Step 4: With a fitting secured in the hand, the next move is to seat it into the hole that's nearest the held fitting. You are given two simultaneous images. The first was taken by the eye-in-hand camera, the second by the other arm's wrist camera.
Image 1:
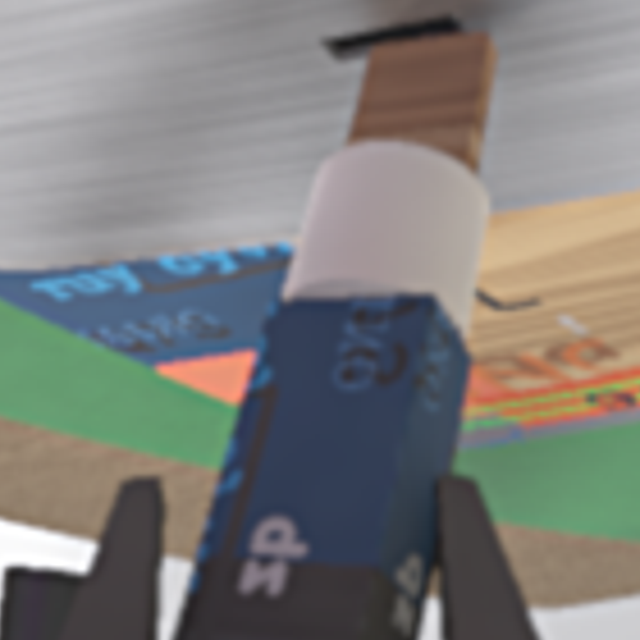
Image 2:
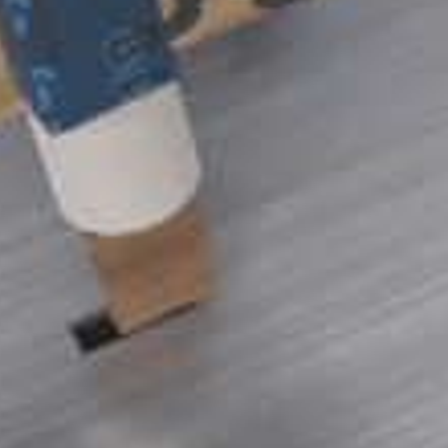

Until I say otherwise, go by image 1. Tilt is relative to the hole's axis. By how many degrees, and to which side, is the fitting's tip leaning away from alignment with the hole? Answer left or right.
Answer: 9 degrees, right
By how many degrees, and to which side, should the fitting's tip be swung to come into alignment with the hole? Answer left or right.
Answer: 9 degrees, left
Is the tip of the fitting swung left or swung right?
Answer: It's swung right.
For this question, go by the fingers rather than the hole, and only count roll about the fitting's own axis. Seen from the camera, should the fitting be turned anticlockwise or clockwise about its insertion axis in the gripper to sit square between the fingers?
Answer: Clockwise
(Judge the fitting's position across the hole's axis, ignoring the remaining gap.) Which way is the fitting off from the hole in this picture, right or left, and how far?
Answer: Right, 4 mm
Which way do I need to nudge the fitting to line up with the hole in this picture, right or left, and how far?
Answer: Left, 4 mm
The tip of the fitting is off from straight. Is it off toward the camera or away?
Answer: away
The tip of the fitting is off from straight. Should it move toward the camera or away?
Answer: toward
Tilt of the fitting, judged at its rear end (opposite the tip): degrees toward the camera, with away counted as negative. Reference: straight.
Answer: 11°
